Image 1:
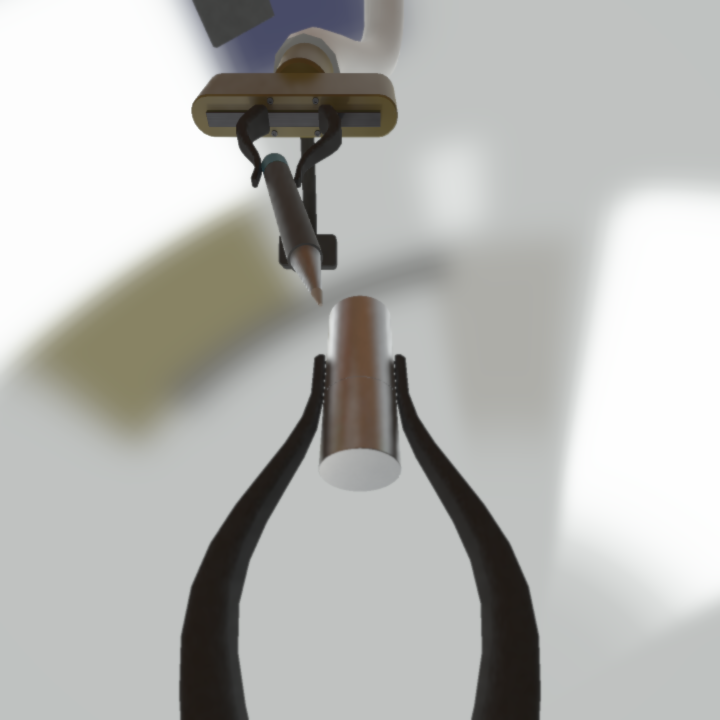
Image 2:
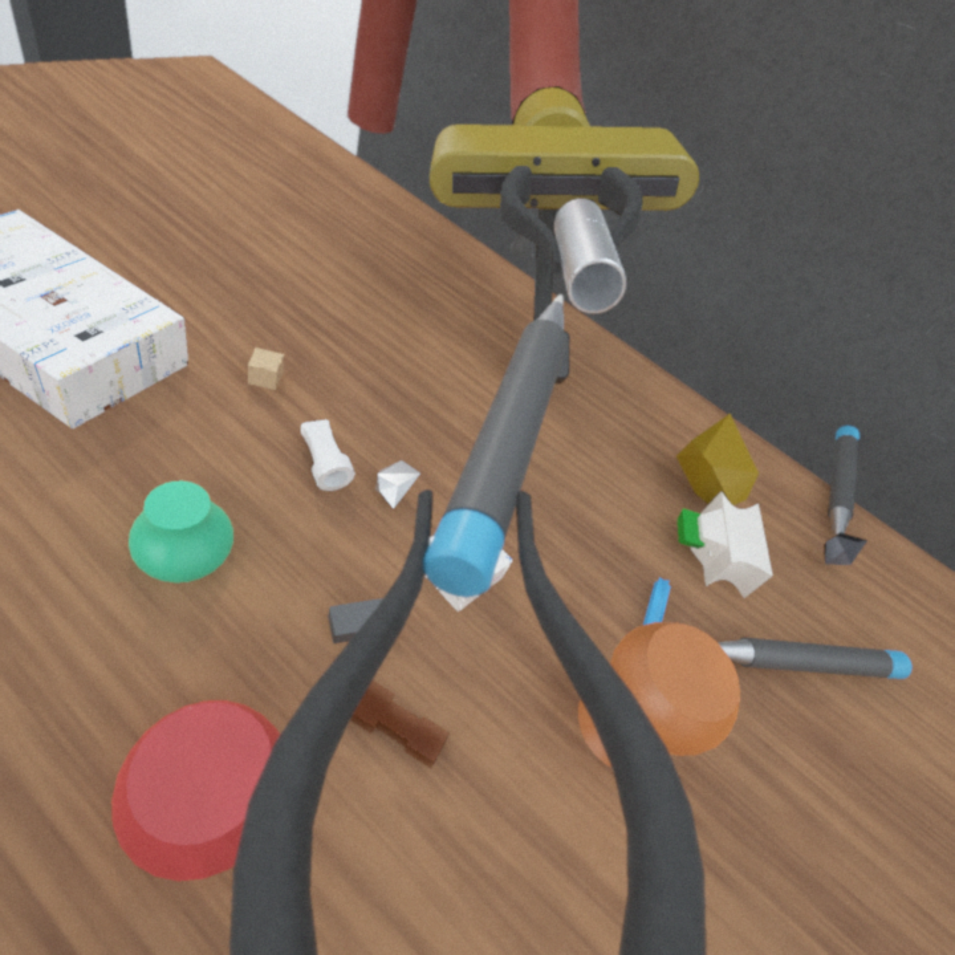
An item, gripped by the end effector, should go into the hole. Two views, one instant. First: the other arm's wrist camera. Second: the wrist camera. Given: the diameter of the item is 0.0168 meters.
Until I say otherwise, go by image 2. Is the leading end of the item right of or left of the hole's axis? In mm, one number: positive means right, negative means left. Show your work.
Leading end at [560, 296], hole at [597, 287]
Gap along the axis ≈ 9.9 mm
Pushed straight in, it lands at [558, 285]
Its miss has a component of 37.1 px left
Scale that way ≈ 2.44 px/mm
Offset = 37.1 / 2.44 = 15.2 mm
Answer: -15.2
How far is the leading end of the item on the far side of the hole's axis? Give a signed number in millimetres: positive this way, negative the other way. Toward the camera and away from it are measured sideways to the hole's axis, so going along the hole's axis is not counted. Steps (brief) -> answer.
Leading end at [560, 296], hole at [597, 287]
Gap along the axis ≈ 9.9 mm
Pushed straight in, it lands at [558, 285]
Its miss has a component of 13.1 px closer to the camera
Scale that way ≈ 2.17 px/mm
Offset = 13.1 / 2.17 = 6.0 mm
Answer: -6.0
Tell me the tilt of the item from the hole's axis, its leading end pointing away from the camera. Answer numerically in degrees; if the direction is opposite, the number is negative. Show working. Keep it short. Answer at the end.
Leading end at [560, 296]
50 mm back along its center line: [537, 359]
If it were straight, that would be at [573, 365]
The difference has a component of 12.5 px closer to the camera
At about 2.41 px/mm, that's 12.5 / 2.41 = 5.2 mm
Its rear end leans asin(5.2 / 50) = 6° that way, so its leading end points farther from the camera
Answer: 6
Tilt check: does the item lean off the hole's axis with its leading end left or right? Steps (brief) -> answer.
Leading end at [560, 296]
50 mm back along its center line: [537, 359]
If it were straight, that would be at [573, 365]
The difference has a component of 34.0 px left
At about 2.89 px/mm, that's 34.0 / 2.89 = 11.8 mm
Its rear end leans asin(11.8 / 50) = 14° that way, so its leading end points right
Answer: Right
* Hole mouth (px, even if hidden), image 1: [359, 319]
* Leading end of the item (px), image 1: [320, 305]
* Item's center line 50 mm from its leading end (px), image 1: [300, 244]
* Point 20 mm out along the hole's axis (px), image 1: [359, 289]
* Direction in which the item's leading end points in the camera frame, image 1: [0.26, 0.68, -0.69]
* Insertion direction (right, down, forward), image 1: [0.00, 0.72, -0.70]
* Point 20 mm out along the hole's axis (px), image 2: [603, 310]
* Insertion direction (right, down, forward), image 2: [0.01, -0.69, 0.72]
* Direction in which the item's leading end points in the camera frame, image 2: [0.26, -0.65, 0.71]
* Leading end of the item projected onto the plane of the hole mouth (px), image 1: [319, 320]
